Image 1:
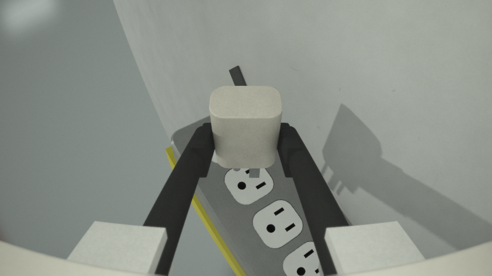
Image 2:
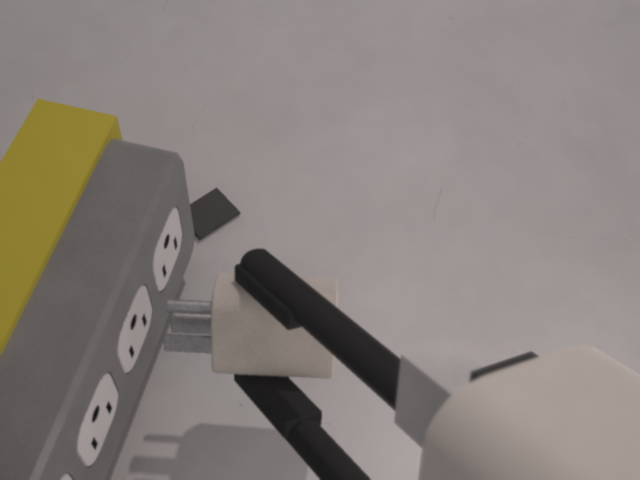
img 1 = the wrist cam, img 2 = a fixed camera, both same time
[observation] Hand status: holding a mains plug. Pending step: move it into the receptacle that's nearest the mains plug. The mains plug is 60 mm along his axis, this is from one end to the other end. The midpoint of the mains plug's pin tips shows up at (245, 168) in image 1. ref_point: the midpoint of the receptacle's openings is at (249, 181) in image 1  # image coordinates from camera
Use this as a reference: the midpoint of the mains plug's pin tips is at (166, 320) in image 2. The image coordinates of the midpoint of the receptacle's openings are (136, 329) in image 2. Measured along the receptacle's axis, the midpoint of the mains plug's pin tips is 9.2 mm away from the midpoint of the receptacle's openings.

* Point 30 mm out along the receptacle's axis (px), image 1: (256, 162)
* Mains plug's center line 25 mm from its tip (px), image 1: (245, 144)
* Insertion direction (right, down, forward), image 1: [-0.13, 0.50, 0.86]
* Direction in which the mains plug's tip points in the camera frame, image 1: [0.00, 0.63, 0.78]
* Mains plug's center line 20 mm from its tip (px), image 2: (223, 323)
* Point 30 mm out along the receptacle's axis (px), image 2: (218, 349)
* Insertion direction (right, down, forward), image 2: [-0.97, -0.22, 0.08]
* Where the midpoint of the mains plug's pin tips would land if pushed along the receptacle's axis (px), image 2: (142, 314)
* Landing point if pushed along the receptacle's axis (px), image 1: (244, 174)

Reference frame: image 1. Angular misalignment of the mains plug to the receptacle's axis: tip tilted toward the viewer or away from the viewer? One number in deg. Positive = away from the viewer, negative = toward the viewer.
-6

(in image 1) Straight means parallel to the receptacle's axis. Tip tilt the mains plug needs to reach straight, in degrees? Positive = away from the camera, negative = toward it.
+6°

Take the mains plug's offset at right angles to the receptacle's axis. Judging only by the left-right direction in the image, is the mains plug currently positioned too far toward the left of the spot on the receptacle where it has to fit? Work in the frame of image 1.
Yes

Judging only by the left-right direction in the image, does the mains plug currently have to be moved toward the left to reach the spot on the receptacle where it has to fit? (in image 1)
No

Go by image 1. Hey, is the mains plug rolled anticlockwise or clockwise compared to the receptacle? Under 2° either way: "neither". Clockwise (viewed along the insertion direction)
Clockwise

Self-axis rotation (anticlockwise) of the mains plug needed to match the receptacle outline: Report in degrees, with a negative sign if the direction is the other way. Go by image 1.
34

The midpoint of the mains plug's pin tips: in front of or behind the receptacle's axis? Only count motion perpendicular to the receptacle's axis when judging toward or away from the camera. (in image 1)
Behind

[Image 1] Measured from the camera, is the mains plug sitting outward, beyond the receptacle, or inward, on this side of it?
Outward

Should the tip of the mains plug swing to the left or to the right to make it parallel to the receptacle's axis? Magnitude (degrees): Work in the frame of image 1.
10° left

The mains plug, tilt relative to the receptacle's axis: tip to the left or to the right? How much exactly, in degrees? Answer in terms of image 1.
10° right
